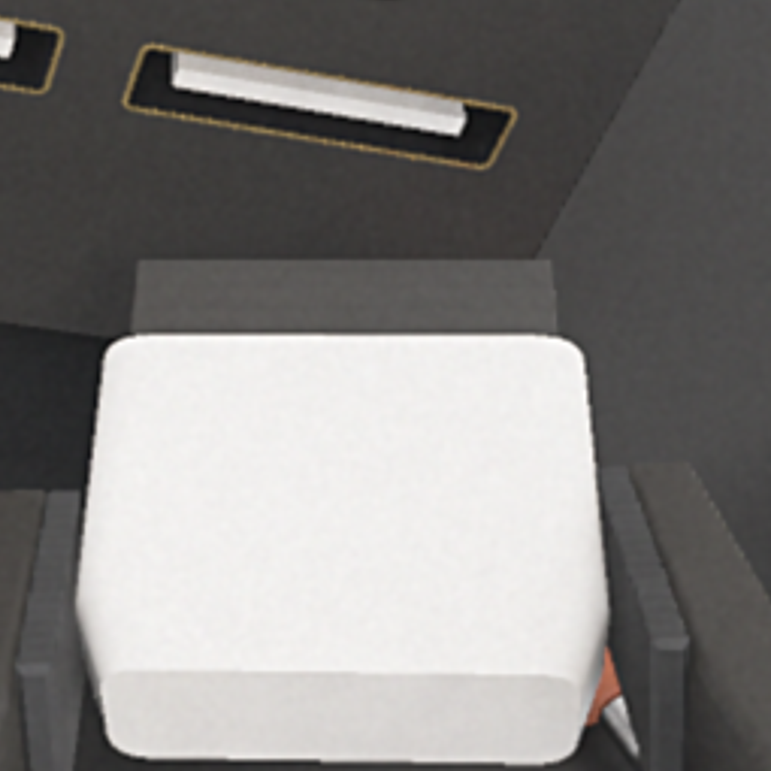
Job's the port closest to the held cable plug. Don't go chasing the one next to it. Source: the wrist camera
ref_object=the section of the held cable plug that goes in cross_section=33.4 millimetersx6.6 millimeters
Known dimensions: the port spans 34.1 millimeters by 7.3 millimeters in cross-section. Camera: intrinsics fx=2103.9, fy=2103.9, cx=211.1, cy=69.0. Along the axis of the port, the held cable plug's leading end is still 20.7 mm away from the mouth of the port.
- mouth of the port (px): (321, 108)
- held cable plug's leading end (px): (343, 285)
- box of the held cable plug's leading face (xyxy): [137, 257, 551, 313]
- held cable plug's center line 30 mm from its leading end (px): (340, 595)
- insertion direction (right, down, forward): [-0.04, -0.68, 0.73]
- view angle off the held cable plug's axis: 47 deg
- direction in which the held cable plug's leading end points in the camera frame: [0.05, -0.65, 0.75]
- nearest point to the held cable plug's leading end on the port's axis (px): (342, 285)
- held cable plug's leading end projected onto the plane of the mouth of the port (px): (322, 109)
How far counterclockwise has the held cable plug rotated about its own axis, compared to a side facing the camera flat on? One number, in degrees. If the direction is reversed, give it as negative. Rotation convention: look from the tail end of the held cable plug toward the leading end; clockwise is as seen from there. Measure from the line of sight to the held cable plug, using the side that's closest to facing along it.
1
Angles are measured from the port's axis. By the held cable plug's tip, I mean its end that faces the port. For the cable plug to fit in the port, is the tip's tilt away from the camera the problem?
Yes
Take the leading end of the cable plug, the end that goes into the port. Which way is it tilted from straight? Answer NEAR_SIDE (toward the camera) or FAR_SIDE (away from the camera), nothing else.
FAR_SIDE
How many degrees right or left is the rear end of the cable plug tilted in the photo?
5° left.
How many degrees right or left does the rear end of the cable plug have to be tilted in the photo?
5° right.
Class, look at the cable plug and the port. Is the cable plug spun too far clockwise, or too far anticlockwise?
anticlockwise
